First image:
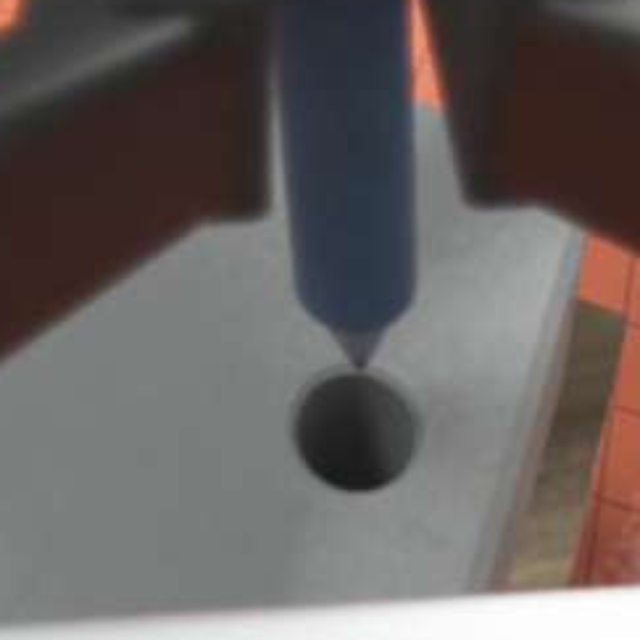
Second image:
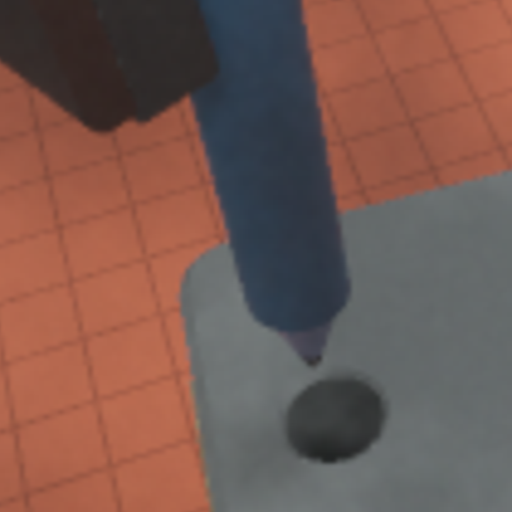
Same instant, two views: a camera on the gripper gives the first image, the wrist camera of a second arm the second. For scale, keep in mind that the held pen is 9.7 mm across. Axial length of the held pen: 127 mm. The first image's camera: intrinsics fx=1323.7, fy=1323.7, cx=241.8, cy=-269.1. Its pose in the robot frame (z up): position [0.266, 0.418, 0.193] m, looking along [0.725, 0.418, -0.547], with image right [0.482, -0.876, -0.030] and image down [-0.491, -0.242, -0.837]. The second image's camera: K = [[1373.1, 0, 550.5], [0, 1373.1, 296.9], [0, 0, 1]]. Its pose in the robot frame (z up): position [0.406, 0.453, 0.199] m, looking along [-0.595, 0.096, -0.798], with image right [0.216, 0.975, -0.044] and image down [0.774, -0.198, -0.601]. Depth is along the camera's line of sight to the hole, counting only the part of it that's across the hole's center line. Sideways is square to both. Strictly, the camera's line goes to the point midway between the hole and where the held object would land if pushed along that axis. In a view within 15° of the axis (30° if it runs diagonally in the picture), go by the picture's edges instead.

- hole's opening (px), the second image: (333, 415)
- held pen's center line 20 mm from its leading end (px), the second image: (284, 231)
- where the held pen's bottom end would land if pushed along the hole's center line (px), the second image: (330, 415)
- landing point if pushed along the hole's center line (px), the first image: (358, 428)
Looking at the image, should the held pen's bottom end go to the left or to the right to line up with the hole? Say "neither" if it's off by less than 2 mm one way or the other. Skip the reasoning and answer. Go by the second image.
neither
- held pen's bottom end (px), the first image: (360, 365)
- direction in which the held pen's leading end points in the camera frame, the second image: [-0.01, 0.62, 0.79]
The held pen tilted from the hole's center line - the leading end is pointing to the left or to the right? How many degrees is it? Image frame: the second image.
3 degrees left
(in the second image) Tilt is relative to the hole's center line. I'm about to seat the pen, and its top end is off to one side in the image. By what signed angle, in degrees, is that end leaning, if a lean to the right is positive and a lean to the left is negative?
3°
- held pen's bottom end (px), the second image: (314, 364)
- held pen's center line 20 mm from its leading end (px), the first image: (351, 208)
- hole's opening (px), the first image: (355, 426)
